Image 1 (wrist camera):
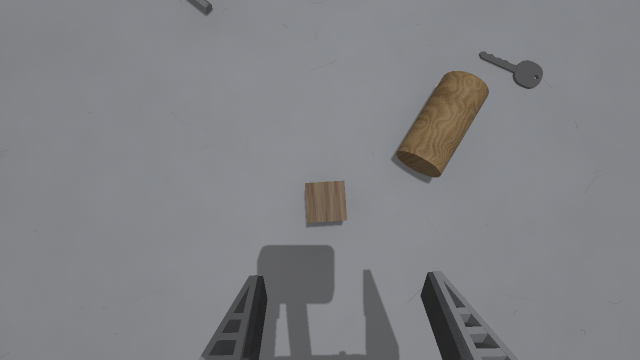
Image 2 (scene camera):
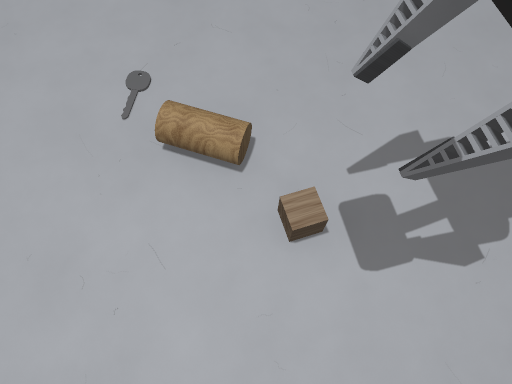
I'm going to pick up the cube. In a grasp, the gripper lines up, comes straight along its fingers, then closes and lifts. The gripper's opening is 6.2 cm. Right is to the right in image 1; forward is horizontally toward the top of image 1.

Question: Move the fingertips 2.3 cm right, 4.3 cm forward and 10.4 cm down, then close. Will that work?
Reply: No.
